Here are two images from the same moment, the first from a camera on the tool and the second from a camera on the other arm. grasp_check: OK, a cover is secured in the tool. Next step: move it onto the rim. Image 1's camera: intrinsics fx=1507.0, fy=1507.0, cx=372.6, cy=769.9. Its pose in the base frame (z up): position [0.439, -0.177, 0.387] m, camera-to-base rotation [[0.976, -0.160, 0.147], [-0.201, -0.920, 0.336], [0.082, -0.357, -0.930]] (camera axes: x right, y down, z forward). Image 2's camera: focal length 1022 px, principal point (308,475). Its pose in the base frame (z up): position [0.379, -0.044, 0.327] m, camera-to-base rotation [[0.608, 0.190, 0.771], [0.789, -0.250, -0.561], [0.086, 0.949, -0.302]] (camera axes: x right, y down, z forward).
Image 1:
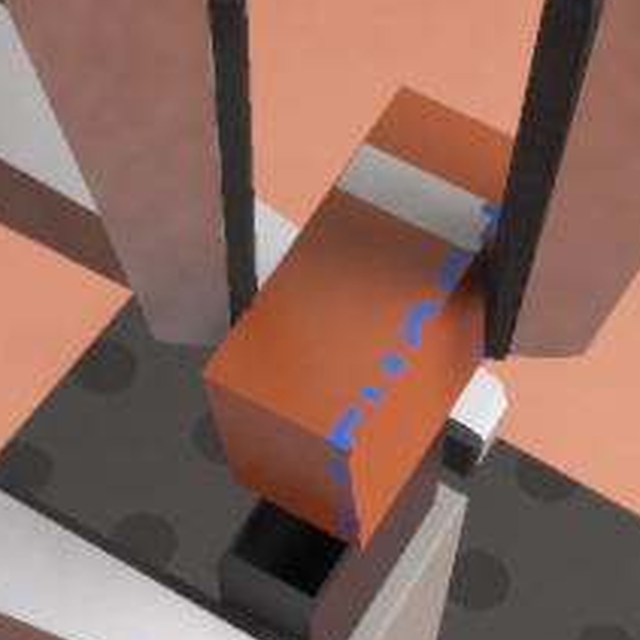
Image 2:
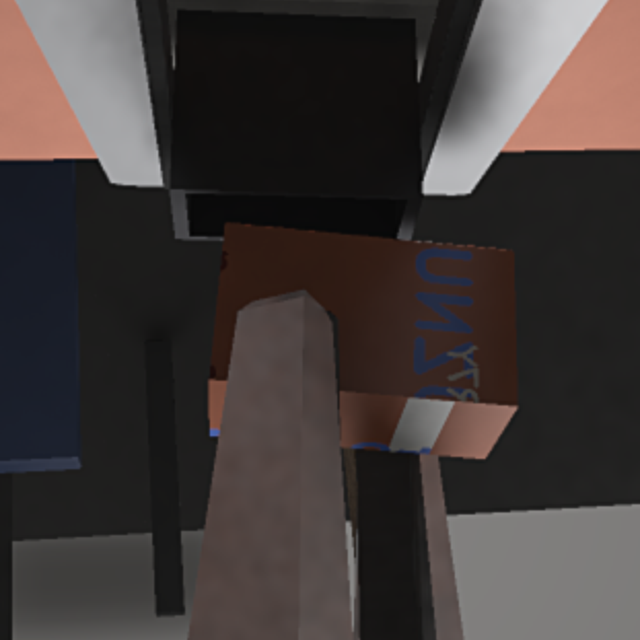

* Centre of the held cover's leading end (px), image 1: (386,383)
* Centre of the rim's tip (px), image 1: (338,475)
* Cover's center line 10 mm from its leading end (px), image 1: (380,322)
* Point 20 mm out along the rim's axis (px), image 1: (343,357)
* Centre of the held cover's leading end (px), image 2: (362,270)
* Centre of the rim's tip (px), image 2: (295,218)
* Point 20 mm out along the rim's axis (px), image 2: (295,382)
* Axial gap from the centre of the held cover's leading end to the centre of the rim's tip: 6.0 mm
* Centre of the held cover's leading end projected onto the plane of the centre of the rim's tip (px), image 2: (361,223)
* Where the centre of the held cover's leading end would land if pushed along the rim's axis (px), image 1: (382,417)
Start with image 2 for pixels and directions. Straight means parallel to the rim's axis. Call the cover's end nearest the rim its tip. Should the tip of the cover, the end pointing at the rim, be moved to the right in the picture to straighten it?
No
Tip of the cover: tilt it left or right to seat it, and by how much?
Left by 3°
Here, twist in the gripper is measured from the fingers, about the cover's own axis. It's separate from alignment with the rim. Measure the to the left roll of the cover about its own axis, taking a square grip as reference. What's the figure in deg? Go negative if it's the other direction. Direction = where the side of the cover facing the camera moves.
-31
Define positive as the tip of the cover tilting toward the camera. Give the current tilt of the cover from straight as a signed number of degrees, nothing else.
-5
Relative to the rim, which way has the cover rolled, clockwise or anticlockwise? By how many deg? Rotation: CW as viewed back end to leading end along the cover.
1° clockwise
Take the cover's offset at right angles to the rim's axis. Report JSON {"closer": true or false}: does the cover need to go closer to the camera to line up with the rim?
{"closer": true}
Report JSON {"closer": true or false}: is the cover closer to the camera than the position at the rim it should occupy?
{"closer": false}
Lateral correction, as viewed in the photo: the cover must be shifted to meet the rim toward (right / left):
Left
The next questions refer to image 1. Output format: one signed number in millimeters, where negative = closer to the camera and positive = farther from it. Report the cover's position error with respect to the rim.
6.5
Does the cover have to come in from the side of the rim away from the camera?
Yes
